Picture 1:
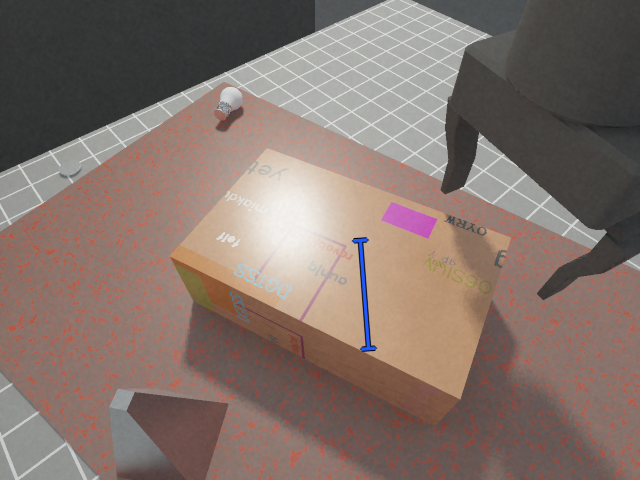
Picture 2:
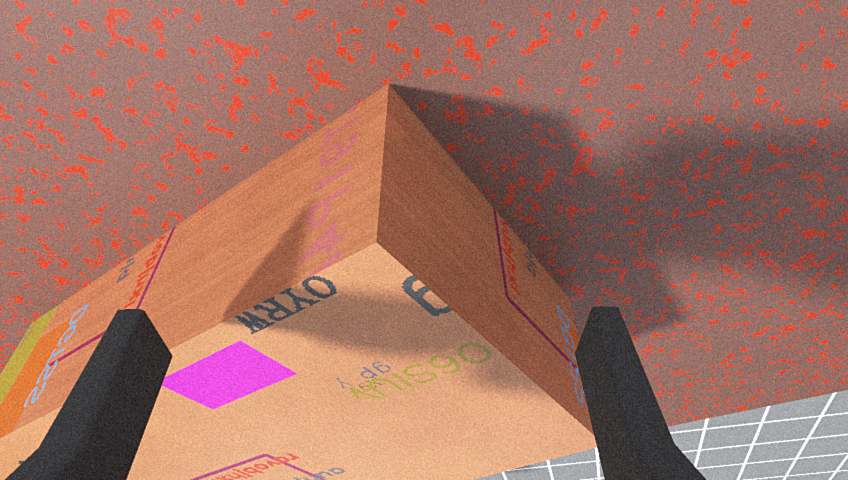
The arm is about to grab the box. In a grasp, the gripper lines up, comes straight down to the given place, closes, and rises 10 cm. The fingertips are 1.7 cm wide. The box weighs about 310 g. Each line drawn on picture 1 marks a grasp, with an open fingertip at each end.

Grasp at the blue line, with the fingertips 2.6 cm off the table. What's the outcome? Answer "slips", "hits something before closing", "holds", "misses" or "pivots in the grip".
hits something before closing

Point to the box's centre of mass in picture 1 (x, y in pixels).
(341, 271)
